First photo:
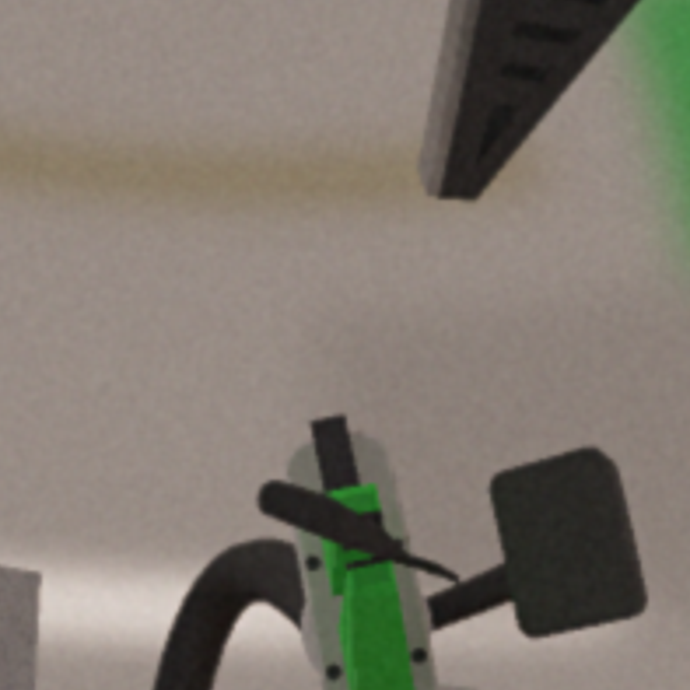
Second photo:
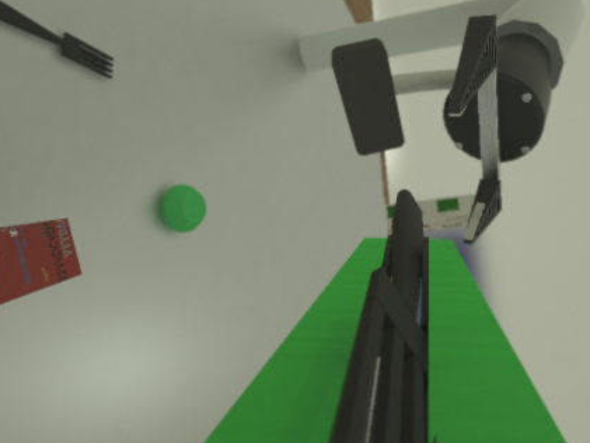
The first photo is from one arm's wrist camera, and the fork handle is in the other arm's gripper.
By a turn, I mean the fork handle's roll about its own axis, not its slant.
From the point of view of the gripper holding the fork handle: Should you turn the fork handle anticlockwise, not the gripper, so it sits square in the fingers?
no
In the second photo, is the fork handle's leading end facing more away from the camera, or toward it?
away
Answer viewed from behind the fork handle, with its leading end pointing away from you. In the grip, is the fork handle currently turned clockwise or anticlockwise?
anticlockwise
